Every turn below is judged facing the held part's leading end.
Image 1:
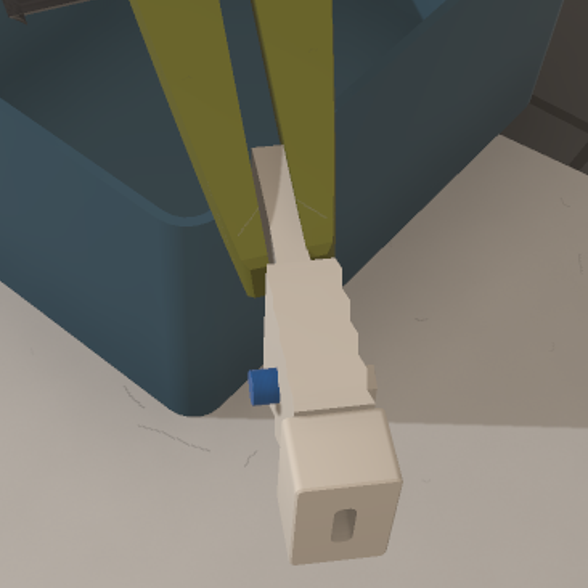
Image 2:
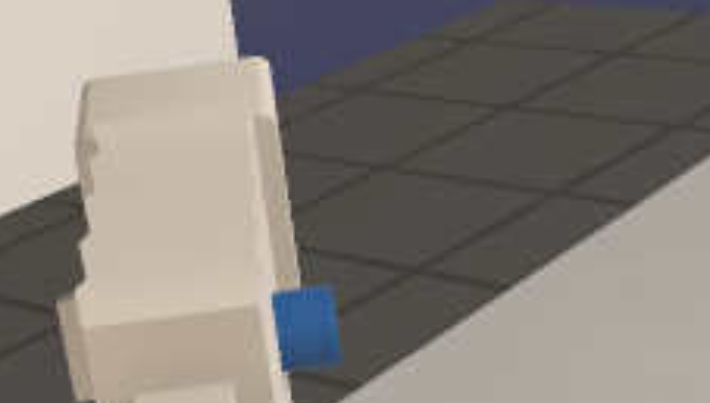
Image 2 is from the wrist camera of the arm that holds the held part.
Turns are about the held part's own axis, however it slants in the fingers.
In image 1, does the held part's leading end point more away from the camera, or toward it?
Toward

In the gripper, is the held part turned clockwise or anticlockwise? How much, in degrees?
Clockwise, 8°

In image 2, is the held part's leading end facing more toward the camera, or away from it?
Away
